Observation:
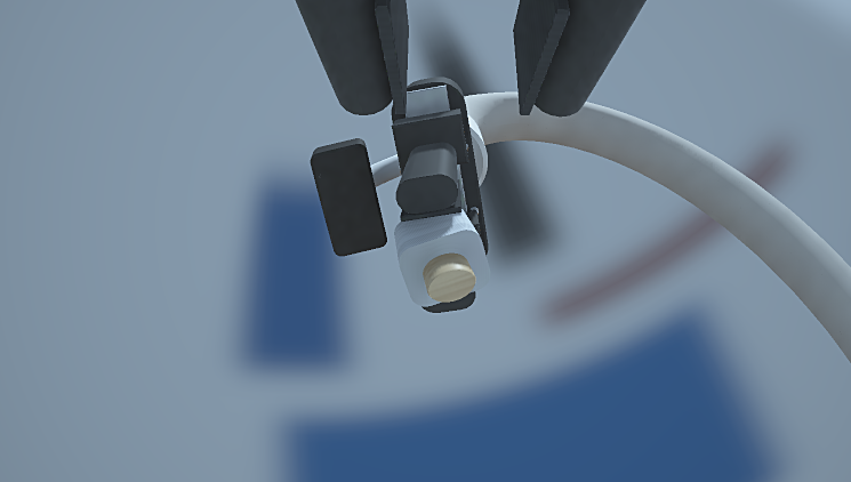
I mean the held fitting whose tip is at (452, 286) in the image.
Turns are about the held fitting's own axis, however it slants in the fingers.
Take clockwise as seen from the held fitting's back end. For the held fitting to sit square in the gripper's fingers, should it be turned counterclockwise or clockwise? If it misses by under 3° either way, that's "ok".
Counterclockwise

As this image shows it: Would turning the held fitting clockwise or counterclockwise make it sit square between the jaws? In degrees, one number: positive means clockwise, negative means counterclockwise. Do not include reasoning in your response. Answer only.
6

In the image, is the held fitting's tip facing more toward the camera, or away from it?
Toward

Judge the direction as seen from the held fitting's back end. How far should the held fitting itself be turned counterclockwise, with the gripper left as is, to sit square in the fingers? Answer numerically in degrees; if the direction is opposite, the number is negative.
6

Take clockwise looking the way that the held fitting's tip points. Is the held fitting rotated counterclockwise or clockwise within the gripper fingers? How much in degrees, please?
Clockwise, 6°
